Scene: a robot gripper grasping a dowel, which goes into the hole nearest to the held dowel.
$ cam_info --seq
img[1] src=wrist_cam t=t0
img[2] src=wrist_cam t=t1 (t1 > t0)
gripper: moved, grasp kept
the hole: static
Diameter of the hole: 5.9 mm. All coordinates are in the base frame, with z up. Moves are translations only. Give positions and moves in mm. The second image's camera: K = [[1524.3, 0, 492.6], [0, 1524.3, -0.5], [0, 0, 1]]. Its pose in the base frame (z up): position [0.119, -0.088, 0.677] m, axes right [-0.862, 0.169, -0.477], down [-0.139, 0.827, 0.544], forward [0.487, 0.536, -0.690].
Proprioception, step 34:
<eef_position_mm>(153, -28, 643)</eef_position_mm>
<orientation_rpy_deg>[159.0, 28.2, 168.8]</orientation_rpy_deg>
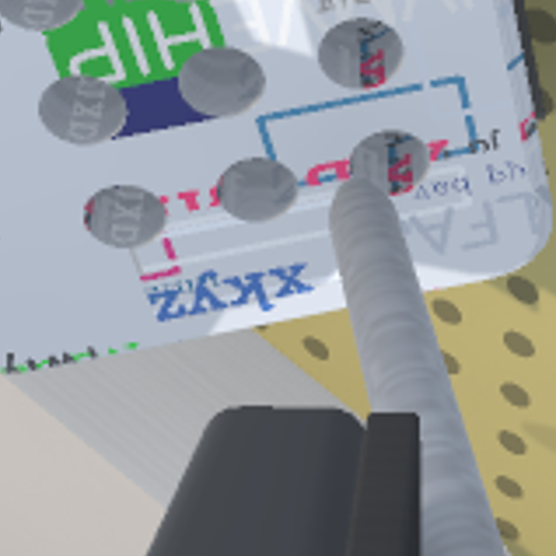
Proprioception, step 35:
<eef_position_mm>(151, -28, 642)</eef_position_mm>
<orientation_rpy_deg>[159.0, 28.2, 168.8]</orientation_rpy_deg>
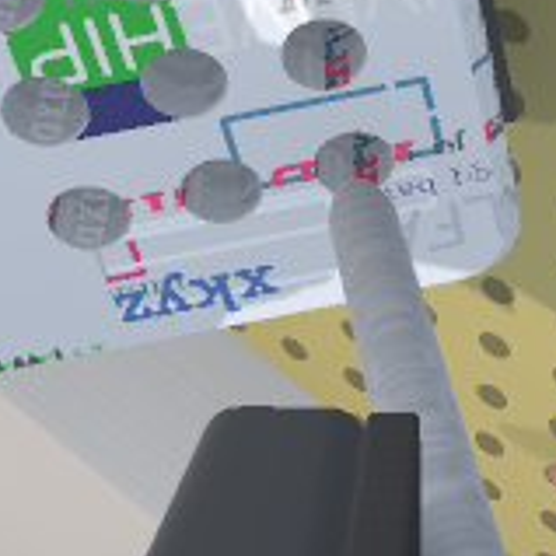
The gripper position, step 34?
(153, -28, 643)
